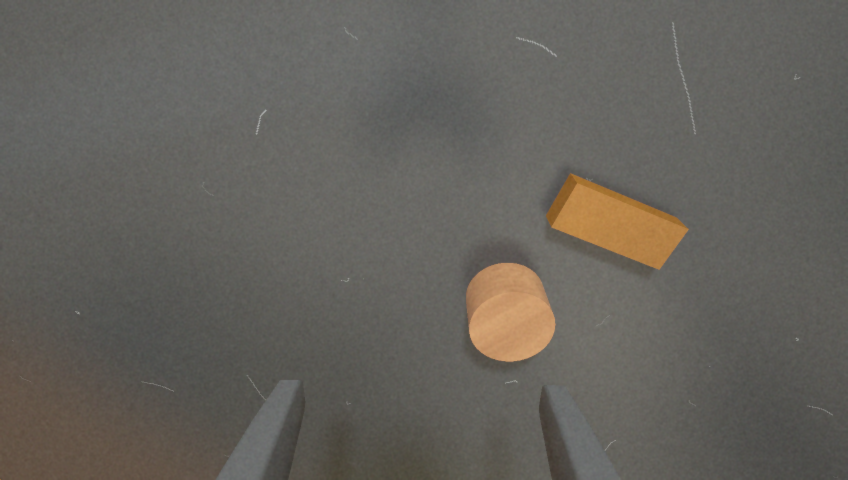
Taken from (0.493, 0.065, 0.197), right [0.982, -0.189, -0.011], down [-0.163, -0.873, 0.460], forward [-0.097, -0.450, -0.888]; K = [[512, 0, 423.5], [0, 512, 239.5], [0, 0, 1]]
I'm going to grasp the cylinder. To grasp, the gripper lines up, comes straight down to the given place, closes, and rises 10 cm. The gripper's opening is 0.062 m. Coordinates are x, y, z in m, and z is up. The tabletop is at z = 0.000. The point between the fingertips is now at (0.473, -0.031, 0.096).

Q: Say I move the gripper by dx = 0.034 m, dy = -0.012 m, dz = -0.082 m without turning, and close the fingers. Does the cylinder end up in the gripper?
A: No

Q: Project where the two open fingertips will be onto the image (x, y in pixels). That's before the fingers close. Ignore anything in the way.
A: (436, 257) and (588, 260)

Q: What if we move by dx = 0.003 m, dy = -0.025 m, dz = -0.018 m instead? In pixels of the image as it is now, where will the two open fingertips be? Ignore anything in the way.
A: (350, 409) and (547, 413)

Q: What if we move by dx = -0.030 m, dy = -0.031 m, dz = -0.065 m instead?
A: (291, 342) and (442, 345)

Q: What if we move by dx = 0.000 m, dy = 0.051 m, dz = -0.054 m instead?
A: (293, 146) and (493, 150)

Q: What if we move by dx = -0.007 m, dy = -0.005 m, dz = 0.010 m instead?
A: (274, 437) and (521, 442)
